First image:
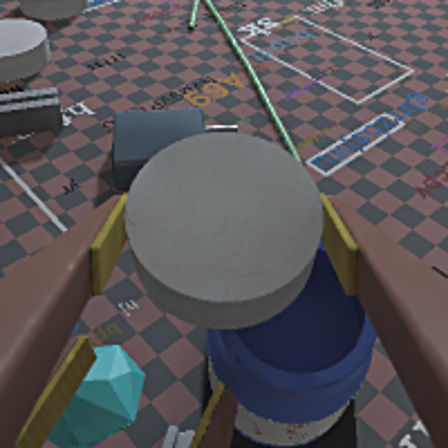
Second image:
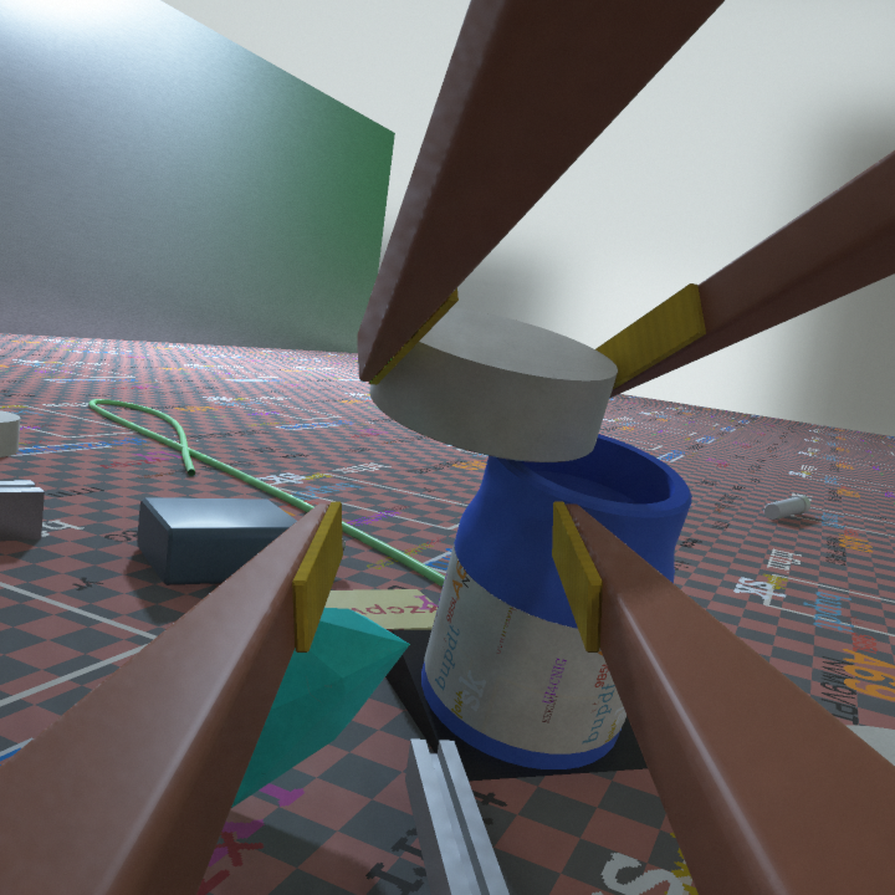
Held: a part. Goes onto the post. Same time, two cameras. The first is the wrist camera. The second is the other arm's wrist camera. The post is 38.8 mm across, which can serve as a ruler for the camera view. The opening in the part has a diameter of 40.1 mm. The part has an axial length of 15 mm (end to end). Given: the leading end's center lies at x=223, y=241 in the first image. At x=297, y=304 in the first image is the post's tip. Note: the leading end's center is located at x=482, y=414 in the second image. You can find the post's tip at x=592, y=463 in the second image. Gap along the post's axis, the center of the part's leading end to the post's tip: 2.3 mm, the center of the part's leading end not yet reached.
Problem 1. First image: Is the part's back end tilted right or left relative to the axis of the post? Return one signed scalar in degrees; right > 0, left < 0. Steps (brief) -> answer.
Leading end at x=223, y=241
10 mm back along its center line: x=224, y=220
If it were straight, that would be at x=223, y=221
The difference has a component of 0.6 px right
At about 4.28 px/mm, that's 0.6 / 4.28 = 0.1 mm
Its back end leans asin(0.1 / 10) = 1° that way, so its leading end points left
=> +1

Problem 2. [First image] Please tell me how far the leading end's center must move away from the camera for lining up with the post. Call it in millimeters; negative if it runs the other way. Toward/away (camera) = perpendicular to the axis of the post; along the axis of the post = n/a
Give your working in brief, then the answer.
The first image: leading end at x=223, y=241, post at x=297, y=304
The second image: leading end at x=482, y=414, post at x=592, y=463
Let g be the gap along the axis, d the offset away from the first image's camera, and s the offset to the right in the first image
s ≈ -19.3 mm
In the first image it looks 9.2 mm out along the axis: 0.39 g + 0.91 d + 0.16 s = 9.2
In the second image it looks 2.8 mm out along the axis: 0.94 g + 0.3 d + 0.16 s = 2.8
Solving: g = 2.3 mm, d = 12.5 mm
=> -12.5

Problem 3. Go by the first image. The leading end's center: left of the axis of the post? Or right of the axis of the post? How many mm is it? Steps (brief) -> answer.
Leading end at x=223, y=241, post at x=297, y=304
Gap along the axis ≈ 2.3 mm
Pushed straight on, it lands at x=223, y=245
Its miss has a component of 79.7 px left
Scale that way ≈ 4.14 px/mm
Offset = 79.7 / 4.14 = 19.3 mm
=> left, 19.3 mm

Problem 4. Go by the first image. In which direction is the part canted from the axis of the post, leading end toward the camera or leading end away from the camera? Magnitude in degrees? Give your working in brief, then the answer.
If it were straight, the part would be seen about 28° from end-on
It's seen about 29° from end-on
Its back end leans 29 - 28 = 1° away from the camera, so its leading end points toward the camera
=> toward, 1 degree
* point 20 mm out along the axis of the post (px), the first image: x=306, y=267
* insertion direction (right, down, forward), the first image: [0.00, 0.59, 0.81]
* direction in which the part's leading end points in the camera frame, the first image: [-0.02, 0.61, 0.79]
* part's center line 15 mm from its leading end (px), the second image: x=501, y=341
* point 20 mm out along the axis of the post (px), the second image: x=623, y=364
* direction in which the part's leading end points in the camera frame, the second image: [-0.22, 0.91, 0.34]
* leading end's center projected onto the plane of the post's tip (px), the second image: x=479, y=425
